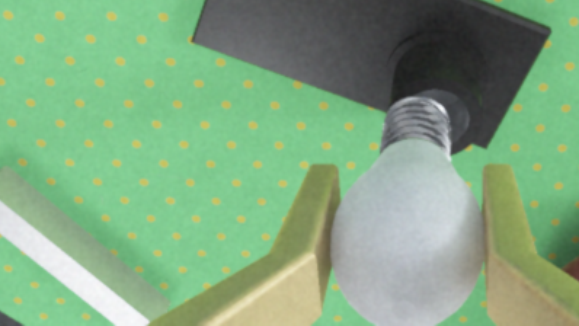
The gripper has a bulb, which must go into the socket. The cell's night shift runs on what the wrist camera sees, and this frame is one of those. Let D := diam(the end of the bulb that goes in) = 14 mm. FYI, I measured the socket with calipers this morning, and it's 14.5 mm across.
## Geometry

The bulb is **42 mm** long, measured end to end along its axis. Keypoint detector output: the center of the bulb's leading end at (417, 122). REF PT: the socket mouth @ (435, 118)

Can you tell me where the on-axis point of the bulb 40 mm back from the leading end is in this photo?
(404, 297)

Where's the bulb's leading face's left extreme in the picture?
(385, 120)

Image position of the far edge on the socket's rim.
(433, 146)

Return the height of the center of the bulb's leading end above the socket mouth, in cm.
0.22 cm

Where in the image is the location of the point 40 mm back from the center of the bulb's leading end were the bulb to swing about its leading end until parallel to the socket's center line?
(402, 297)

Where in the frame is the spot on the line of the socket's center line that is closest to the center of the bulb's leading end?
(434, 125)

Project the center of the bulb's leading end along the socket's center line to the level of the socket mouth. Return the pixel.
(417, 115)
